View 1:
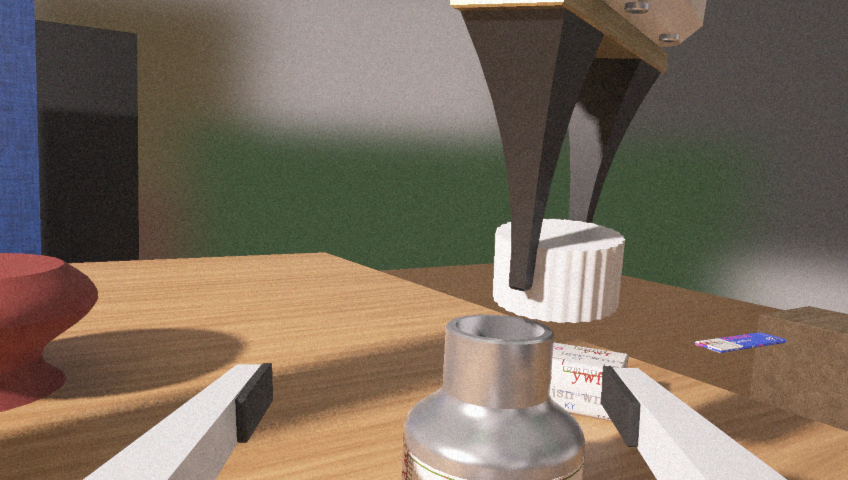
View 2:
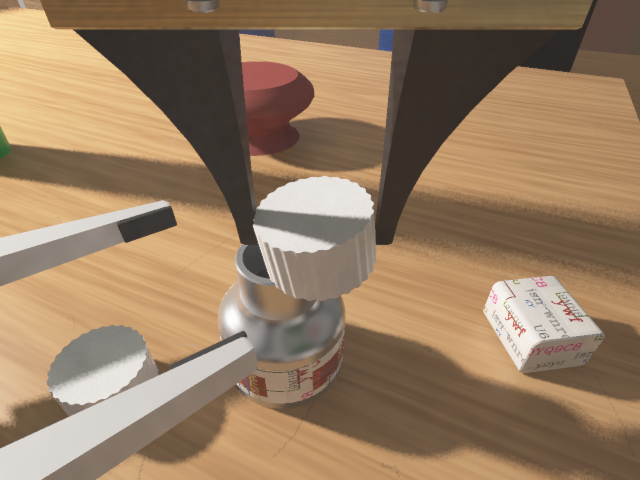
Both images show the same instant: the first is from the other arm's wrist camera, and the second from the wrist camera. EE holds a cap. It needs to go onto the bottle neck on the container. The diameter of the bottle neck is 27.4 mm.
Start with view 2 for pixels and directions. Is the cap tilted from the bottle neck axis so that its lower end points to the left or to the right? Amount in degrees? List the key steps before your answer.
Lower end at [321, 258]
10 mm back along its center line: [316, 232]
If it were straight, that would be at [321, 231]
The difference has a component of 5.1 px to the left
At about 3.57 px/mm, that's 5.1 / 3.57 = 1.4 mm
Its back end leans asin(1.4 / 10) = 8° that way, so its lower end points to the right
=> Right, 8°

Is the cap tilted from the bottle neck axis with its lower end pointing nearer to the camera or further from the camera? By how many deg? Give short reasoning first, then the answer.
If it were straight, the cap would be seen about 48° from end-on
It's seen about 46° from end-on
Its back end leans 48 - 46 = 2° nearer to the camera, so its lower end points further from the camera
=> Further, 2°

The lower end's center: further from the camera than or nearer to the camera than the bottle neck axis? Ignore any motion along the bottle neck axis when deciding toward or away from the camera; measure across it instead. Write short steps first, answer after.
View 2: lower end at [321, 258], bottle neck at [277, 254]
View 1: lower end at [554, 298], bottle neck at [499, 327]
Let g be the gap along the axis, d the offset away from view 2's camera, and s the offset to the right in view 2
s ≈ 13.5 mm
In view 2 it looks -2.1 mm out along the axis: 0.76 g + 0.65 d - 0.04 s = -2.1
In view 1 it looks 13.9 mm across the axis (right is positive): -0.93 d + 0.36 s = 13.9
Solving: g = 6.3 mm, d = -9.7 mm
=> Nearer
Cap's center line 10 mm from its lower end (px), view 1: [557, 262]
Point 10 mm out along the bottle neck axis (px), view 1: [502, 288]
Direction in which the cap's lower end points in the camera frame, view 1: [-0.01, 0.96, 0.26]
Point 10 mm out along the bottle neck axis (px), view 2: [275, 229]
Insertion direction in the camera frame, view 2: [0.00, 0.77, 0.64]
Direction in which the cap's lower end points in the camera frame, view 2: [0.14, 0.73, 0.67]
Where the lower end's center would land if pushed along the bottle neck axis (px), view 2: [321, 273]
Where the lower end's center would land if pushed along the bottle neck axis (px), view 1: [552, 322]

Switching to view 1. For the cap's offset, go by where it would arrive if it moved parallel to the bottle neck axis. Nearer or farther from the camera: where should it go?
nearer

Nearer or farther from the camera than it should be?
farther

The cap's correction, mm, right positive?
-13.5 mm

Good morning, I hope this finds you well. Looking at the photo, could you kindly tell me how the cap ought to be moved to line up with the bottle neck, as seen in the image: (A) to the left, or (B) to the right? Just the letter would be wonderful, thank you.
A
